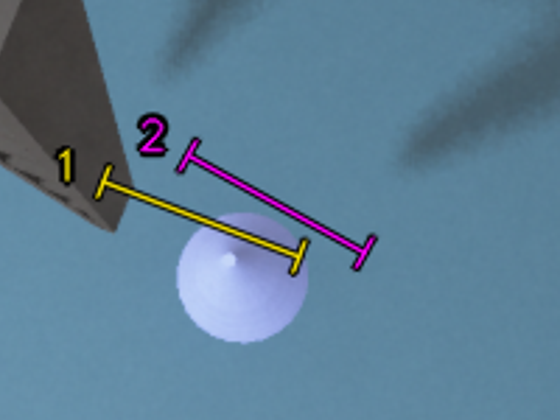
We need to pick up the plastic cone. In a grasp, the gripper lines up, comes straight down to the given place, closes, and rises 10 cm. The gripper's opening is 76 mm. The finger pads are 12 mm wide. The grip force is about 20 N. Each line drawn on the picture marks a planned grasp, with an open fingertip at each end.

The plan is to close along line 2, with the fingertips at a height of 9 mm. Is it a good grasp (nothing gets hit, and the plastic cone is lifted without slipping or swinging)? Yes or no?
No
